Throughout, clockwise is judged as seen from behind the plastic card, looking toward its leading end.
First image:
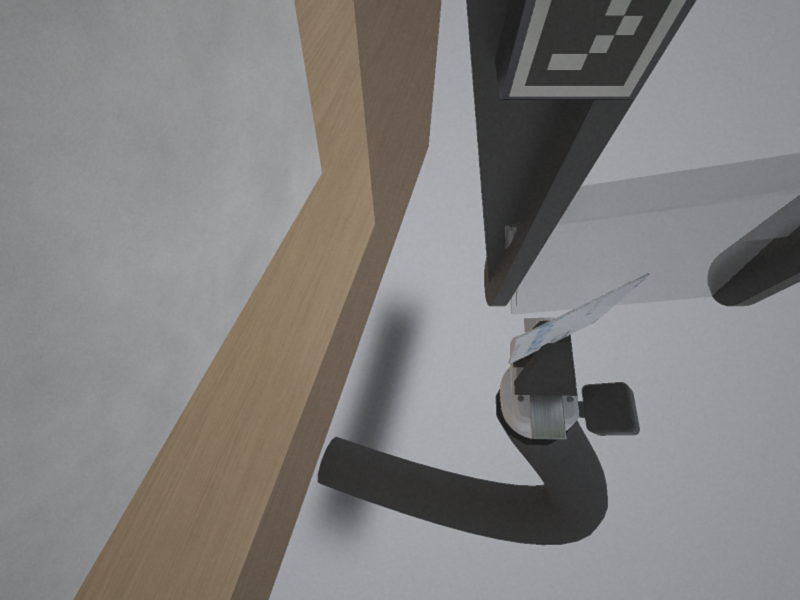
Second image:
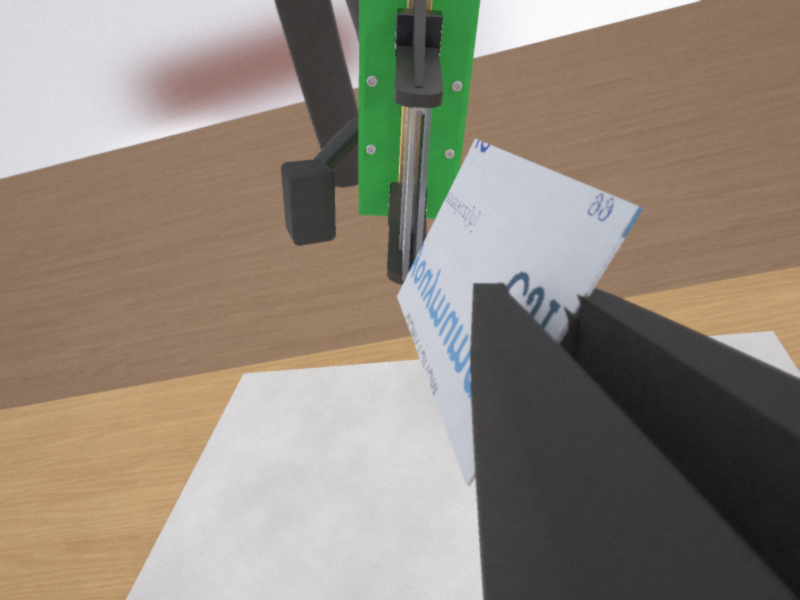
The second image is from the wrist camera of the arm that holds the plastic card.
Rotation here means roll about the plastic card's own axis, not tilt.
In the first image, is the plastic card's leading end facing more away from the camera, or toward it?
toward
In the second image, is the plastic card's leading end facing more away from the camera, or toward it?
away
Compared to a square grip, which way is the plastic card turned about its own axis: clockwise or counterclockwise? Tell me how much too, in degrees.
26 degrees clockwise
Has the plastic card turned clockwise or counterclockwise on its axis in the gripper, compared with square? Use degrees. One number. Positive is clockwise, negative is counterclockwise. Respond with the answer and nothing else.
+26
